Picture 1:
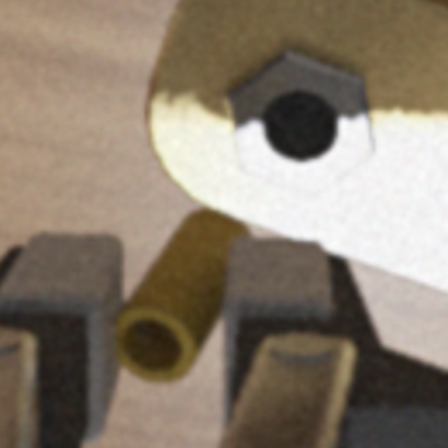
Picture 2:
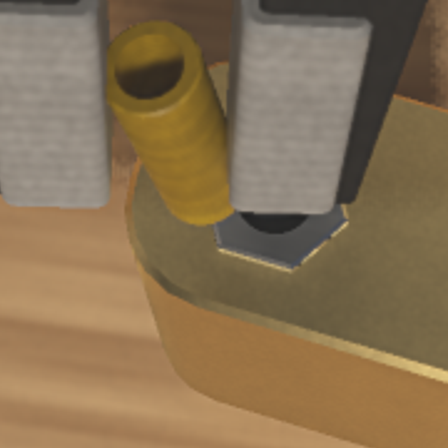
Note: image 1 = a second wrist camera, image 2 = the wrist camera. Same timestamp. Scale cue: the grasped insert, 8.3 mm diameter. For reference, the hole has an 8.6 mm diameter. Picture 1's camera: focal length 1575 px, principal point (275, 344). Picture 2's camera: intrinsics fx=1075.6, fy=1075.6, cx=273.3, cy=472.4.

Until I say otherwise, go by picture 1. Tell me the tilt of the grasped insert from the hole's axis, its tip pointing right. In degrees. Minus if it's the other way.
+9

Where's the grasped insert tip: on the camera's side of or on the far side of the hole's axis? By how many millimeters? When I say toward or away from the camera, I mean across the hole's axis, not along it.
Far side, 7 mm

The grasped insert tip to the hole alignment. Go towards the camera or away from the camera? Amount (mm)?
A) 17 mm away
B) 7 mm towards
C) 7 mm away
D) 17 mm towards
B
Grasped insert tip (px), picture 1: (215, 244)
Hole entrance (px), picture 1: (300, 128)
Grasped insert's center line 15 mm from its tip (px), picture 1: (168, 320)
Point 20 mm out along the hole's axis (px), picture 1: (282, 222)
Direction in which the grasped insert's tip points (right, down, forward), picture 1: [0.26, -0.51, 0.82]
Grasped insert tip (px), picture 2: (204, 184)
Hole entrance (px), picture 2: (275, 197)
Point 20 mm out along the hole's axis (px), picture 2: (276, 103)
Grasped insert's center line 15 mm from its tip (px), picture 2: (164, 98)
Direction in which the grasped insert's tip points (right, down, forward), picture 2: [0.15, 0.20, 0.97]
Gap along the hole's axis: 15 mm
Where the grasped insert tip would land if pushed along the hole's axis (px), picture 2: (212, 246)
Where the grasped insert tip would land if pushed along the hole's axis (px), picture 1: (234, 172)
